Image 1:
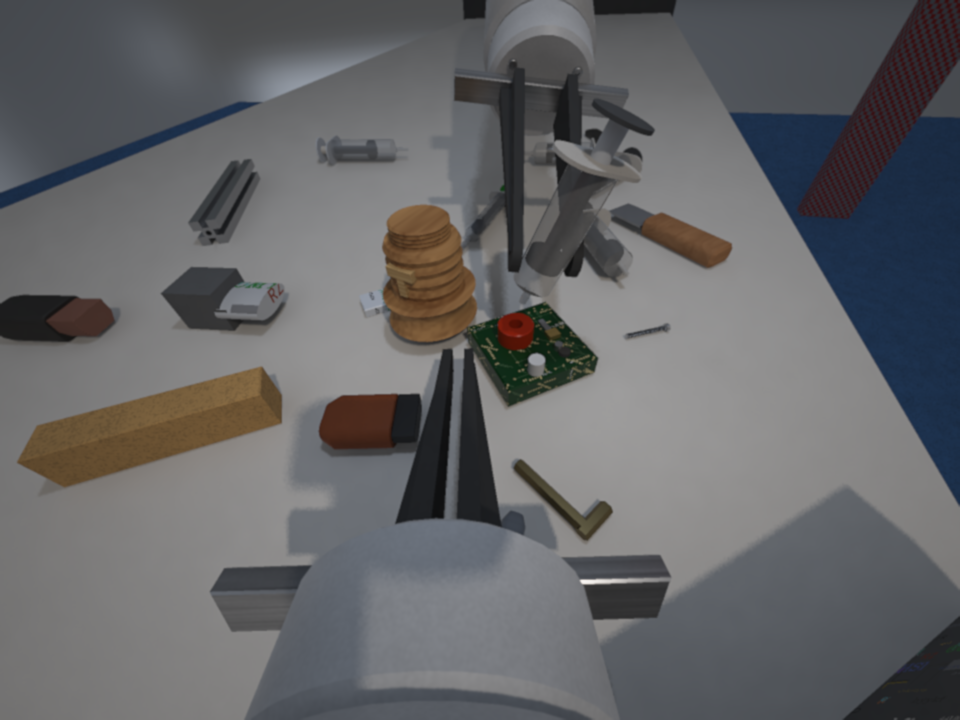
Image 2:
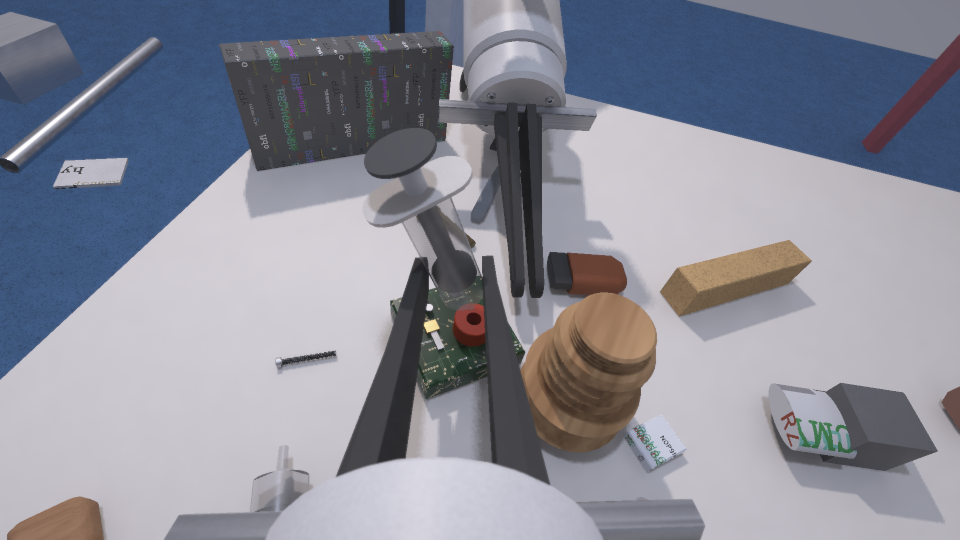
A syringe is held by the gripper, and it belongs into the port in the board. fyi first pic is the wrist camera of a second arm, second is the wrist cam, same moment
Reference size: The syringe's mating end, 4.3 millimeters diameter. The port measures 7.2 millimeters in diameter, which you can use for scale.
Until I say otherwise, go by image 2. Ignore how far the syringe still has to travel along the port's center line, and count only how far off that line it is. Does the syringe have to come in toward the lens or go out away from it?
out

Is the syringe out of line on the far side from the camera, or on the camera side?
On the camera side, 3 mm.

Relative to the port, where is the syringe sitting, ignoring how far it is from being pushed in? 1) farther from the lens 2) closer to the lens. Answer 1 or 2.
2

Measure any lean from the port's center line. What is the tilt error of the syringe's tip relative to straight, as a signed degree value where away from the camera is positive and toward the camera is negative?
+4°

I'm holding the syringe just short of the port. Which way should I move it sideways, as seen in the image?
Right.

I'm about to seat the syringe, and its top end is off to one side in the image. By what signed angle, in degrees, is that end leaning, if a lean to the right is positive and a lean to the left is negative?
-21°

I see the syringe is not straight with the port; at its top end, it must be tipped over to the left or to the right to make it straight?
It must be tipped to the right.
